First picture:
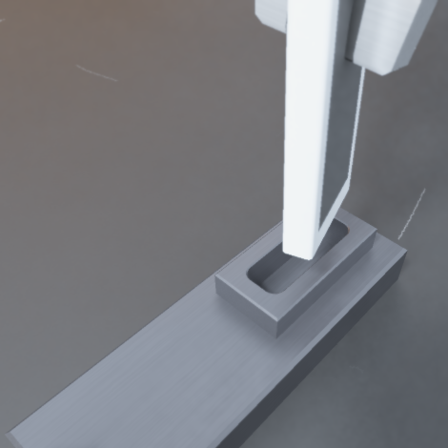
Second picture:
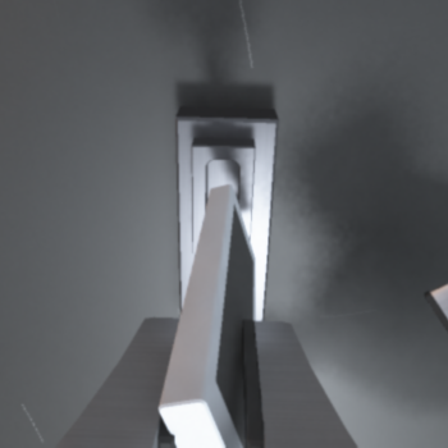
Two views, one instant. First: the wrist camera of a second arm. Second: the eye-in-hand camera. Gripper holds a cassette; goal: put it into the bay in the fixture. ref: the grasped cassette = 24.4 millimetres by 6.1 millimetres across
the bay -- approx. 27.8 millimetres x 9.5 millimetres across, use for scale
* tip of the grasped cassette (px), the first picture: (317, 218)
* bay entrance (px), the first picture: (300, 249)
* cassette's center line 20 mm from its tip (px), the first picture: (324, 134)
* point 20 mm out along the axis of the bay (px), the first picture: (307, 180)
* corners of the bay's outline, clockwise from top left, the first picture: (242, 273), (321, 209), (352, 228), (275, 297)
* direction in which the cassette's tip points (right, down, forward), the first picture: [-0.01, 0.70, 0.72]
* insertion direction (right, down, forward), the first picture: [-0.05, 0.67, 0.74]
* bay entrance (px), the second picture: (222, 203)
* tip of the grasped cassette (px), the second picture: (233, 225)
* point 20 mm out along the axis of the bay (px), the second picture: (219, 243)
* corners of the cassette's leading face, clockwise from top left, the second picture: (209, 188), (231, 182), (256, 260), (235, 264)
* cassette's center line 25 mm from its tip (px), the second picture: (227, 289)
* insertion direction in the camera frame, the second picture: [0.02, -0.36, 0.93]
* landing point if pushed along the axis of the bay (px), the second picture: (233, 203)
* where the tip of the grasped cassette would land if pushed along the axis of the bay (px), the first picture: (312, 256)
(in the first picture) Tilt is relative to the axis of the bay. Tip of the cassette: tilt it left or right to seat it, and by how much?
Left by 2°
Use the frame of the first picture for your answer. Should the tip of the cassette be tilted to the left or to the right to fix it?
The tip should be tilted to the left.
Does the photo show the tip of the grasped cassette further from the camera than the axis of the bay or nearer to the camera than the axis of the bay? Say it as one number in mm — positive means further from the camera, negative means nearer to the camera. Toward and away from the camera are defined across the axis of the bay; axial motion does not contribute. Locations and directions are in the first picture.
-1.7
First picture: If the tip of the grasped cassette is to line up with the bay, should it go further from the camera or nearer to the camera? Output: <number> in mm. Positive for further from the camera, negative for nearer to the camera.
1.7
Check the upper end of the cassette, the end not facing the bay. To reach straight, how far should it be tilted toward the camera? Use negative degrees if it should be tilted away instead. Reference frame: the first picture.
2°
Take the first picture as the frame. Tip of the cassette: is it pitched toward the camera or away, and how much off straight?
Toward, 2°
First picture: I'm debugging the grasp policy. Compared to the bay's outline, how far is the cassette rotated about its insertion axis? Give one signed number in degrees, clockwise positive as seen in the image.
-18°
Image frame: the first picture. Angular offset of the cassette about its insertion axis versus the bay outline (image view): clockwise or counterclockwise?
counterclockwise
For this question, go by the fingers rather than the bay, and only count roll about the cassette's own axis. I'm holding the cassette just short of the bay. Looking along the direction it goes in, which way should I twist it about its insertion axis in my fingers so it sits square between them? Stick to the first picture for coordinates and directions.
Clockwise
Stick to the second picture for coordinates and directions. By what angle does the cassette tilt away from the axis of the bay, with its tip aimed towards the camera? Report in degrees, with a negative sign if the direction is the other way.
0
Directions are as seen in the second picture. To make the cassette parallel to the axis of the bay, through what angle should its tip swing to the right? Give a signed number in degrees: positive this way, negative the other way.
-3
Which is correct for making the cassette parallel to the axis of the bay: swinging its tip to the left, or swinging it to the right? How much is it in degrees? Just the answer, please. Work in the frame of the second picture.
left, 3°
